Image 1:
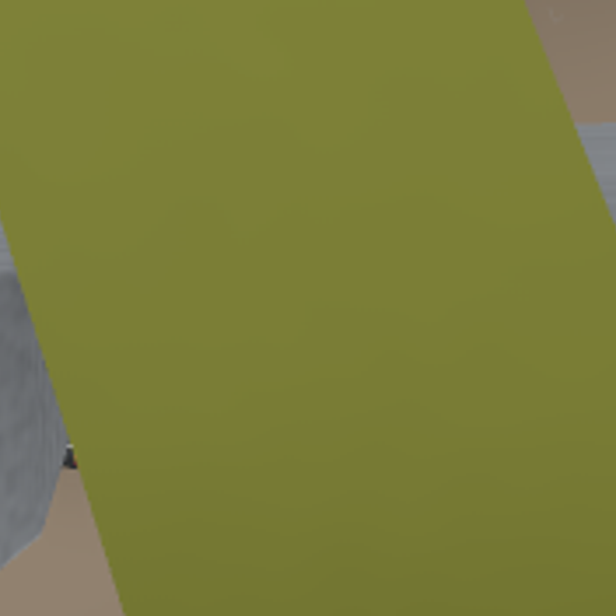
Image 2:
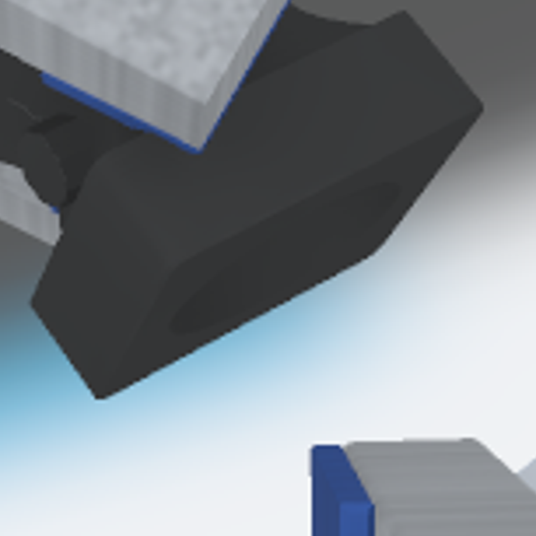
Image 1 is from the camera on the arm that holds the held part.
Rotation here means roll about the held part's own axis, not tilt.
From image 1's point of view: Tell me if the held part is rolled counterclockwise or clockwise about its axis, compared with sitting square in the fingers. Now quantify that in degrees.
Counterclockwise, 18 degrees
